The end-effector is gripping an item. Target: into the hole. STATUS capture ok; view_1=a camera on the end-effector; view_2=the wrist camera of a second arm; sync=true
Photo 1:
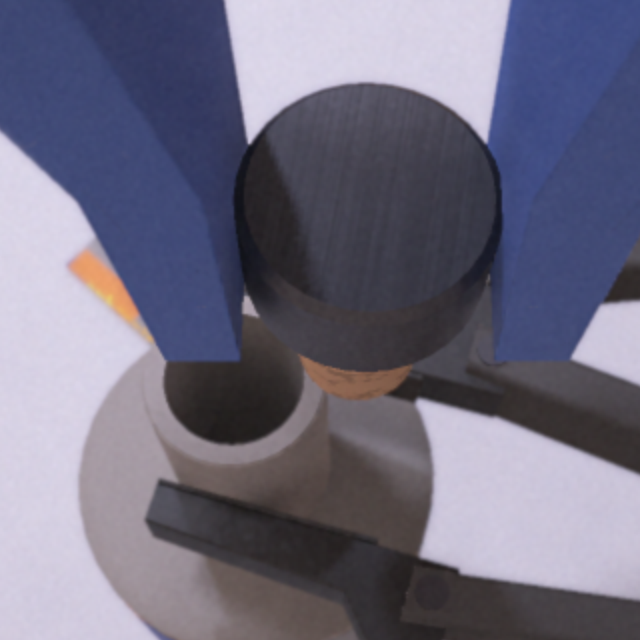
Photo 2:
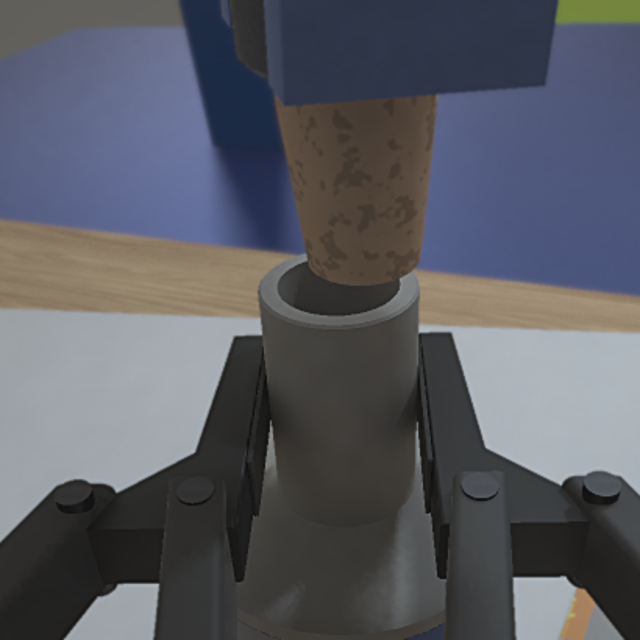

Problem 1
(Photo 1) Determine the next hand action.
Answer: Move the item 15.4 mm left and 2.1 mm to the far side. Then slide it straight in.
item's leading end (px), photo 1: (357, 344)
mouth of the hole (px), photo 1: (233, 378)
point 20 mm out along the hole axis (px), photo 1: (218, 314)
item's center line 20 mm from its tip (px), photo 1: (363, 275)
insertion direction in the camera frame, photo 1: [-0.02, 0.36, 0.93]
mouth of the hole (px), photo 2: (338, 284)
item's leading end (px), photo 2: (364, 256)
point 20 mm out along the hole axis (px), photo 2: (333, 150)
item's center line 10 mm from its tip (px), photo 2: (360, 179)
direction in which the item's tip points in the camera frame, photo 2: [0.04, 0.80, 0.60]
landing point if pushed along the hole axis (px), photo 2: (366, 339)
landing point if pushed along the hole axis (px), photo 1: (356, 380)
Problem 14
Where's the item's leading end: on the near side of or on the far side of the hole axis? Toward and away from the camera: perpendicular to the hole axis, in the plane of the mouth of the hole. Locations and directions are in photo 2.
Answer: near side
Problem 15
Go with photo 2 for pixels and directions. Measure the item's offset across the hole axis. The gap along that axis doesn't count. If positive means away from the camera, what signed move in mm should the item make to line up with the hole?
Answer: +15.2 mm
